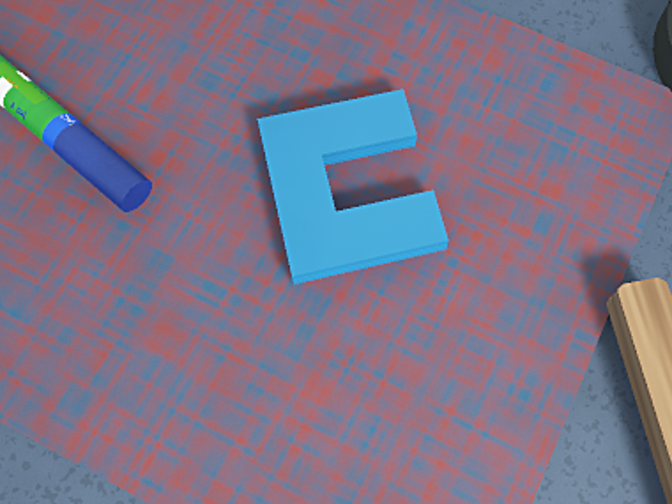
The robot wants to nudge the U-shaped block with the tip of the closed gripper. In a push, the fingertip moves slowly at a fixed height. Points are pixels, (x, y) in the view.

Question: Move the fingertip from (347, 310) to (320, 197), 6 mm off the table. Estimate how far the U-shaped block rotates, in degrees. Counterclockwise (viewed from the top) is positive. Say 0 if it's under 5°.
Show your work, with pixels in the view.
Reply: In the view, it goes mostly up.
The center of mass is at (342, 185).
The push's line passes left of the center of mass.
Pushing up, left of the center of mass, turns it clockwise.
Answer: -21
